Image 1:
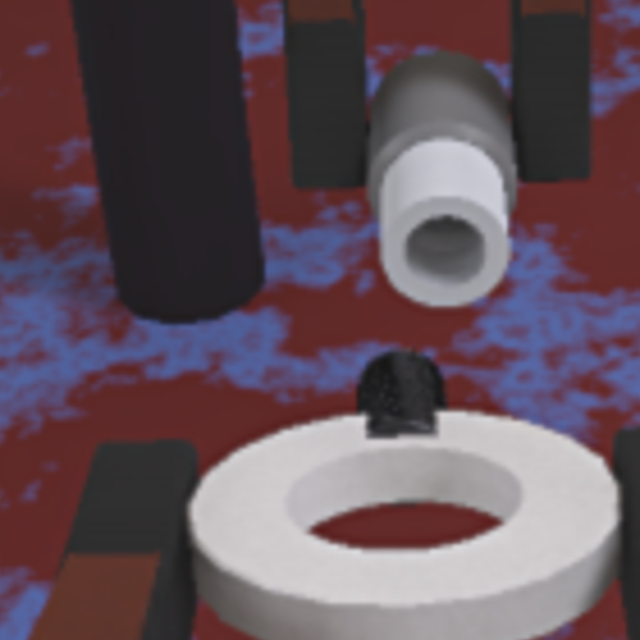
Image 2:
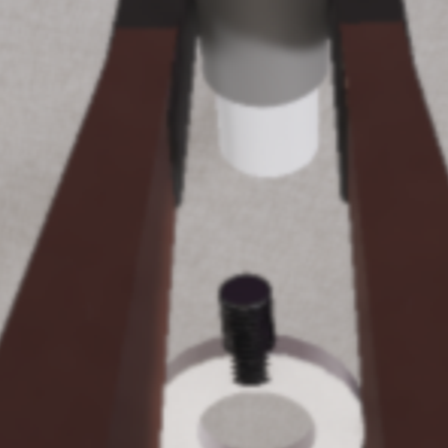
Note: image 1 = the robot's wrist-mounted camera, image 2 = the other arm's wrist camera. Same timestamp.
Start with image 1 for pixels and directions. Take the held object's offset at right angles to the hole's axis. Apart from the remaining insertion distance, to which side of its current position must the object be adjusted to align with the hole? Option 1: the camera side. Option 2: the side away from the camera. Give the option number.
2
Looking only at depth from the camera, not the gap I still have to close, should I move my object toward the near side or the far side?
Toward the far side.
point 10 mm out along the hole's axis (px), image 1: [447, 305]
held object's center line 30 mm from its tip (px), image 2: [257, 437]
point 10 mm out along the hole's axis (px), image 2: [271, 195]
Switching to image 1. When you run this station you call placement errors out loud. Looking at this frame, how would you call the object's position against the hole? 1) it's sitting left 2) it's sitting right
1
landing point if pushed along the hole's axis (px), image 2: [234, 153]
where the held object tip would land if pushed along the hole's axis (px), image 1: [399, 235]
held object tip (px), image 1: [401, 388]
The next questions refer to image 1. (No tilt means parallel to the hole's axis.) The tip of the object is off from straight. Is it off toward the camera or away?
away
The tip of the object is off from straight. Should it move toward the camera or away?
toward
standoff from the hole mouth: 27.0 mm
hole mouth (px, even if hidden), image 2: [269, 141]
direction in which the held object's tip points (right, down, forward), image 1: [-0.07, -0.35, 0.93]
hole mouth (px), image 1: [445, 252]
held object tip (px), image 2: [245, 289]
